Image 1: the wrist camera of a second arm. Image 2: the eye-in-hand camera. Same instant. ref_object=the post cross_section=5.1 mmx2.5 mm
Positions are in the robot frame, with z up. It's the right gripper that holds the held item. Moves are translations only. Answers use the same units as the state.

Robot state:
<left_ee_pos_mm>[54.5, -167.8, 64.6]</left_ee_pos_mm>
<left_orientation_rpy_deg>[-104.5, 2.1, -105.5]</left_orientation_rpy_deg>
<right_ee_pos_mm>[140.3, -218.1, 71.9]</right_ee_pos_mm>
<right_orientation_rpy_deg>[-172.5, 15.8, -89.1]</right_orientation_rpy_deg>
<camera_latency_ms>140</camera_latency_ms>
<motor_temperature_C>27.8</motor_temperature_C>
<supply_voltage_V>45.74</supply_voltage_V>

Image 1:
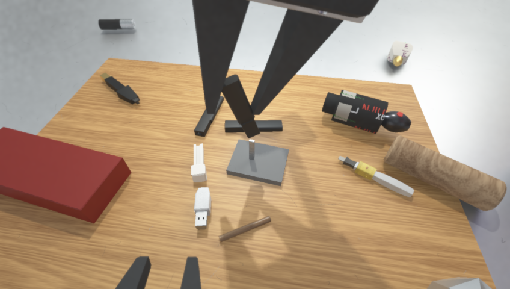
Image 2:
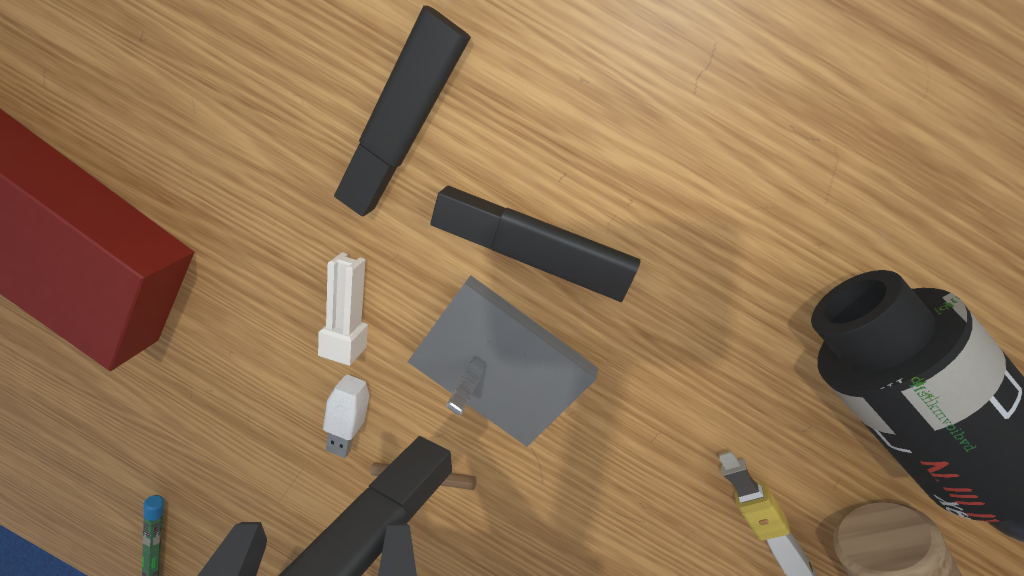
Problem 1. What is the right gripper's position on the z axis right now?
71.9 mm
